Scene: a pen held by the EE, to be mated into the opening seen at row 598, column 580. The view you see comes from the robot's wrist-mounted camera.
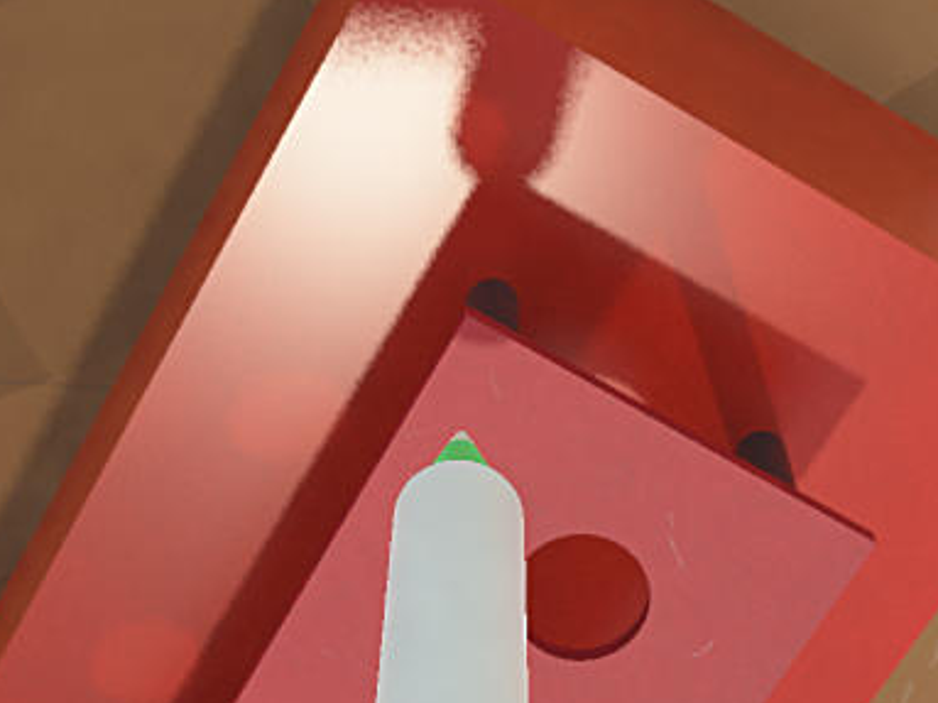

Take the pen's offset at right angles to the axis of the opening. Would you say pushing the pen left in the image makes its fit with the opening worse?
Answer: Yes

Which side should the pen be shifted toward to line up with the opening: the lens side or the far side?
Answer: the far side

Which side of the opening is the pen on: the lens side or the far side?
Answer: the lens side

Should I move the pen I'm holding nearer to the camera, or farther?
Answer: I should move it farther.
